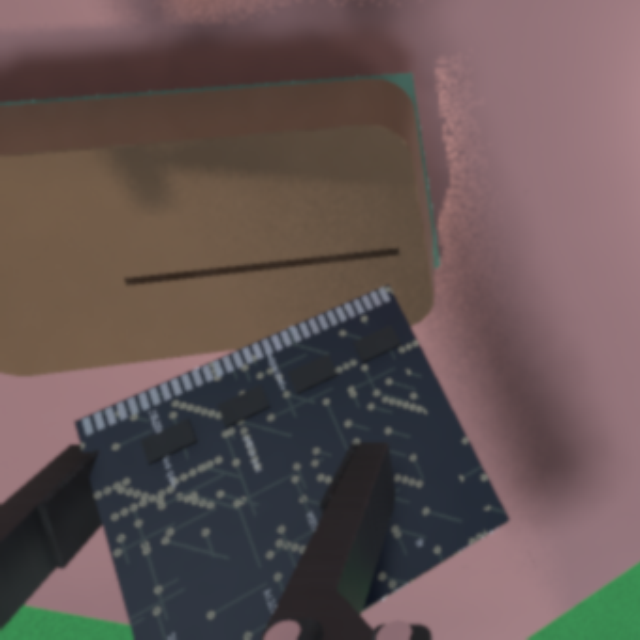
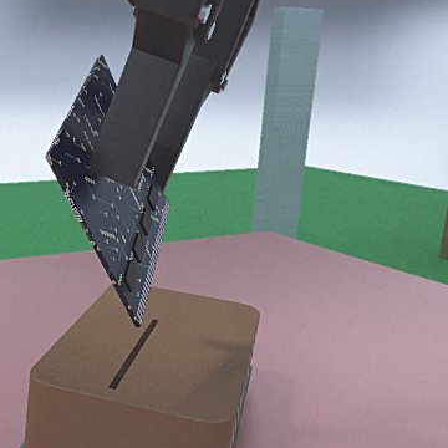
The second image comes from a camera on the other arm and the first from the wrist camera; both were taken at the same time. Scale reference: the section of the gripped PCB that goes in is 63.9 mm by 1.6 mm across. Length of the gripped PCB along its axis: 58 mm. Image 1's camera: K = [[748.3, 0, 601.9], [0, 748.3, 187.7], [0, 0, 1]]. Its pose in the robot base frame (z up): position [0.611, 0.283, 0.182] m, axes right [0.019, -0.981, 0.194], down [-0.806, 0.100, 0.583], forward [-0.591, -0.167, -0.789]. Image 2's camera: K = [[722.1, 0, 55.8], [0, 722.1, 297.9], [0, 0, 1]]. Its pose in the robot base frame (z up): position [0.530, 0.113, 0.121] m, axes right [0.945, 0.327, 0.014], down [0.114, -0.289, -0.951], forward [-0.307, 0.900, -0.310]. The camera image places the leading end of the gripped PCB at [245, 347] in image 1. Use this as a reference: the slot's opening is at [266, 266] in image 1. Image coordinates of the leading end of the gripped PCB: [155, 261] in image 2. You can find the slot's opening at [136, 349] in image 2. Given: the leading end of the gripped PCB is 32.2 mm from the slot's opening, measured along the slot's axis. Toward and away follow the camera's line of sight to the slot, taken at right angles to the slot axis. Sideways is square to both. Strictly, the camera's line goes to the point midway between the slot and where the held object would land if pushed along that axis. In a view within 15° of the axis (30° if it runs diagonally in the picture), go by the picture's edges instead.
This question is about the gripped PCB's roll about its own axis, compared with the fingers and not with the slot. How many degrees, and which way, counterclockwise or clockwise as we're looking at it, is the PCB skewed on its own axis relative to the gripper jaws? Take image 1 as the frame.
13 degrees clockwise
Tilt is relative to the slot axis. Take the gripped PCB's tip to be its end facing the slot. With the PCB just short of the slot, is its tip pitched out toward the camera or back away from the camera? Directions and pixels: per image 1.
Out toward the camera
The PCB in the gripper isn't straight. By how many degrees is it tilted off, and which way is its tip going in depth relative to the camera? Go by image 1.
15°, tip toward the camera
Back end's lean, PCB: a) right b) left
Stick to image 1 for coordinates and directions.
a
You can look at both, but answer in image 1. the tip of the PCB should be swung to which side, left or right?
right
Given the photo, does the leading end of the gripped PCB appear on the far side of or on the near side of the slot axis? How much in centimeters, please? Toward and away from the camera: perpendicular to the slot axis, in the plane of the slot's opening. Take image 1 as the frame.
Near side, 0.31 cm
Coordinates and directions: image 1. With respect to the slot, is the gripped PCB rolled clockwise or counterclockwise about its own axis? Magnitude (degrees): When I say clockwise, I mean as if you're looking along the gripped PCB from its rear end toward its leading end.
0 deg
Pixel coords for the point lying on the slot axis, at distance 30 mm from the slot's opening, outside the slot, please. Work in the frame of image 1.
[241, 350]
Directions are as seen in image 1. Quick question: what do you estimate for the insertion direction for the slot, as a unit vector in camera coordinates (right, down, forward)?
[-0.20, -0.52, 0.83]
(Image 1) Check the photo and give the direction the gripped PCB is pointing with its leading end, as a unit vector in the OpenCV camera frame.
[-0.53, -0.75, 0.41]
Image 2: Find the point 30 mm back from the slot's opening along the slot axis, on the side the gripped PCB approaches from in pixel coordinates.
[147, 264]
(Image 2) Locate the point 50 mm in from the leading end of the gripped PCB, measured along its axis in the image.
[89, 125]
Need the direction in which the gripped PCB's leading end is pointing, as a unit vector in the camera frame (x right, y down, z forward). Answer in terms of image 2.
[0.44, 0.75, 0.49]
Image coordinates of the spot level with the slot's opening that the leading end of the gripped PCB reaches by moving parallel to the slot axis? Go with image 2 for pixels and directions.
[142, 353]
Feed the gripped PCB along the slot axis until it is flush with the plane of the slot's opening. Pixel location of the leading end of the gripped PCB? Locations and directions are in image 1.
[271, 257]
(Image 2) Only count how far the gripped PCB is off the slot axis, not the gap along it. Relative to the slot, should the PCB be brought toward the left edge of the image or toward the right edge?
It should be brought toward the left edge.
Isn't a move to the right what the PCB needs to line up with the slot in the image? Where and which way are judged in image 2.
No
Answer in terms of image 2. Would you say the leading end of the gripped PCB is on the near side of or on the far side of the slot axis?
Near side
